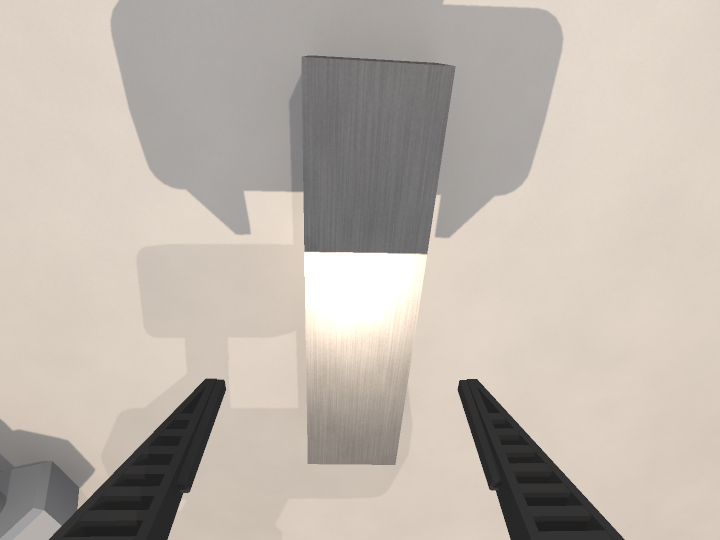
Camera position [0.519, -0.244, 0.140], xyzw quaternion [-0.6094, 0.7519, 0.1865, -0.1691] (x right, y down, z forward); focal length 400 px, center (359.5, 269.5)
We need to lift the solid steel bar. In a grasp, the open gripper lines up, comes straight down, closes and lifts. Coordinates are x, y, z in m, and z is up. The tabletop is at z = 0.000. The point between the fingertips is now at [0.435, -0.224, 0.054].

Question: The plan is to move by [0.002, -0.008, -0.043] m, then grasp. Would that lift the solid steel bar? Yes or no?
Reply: Yes
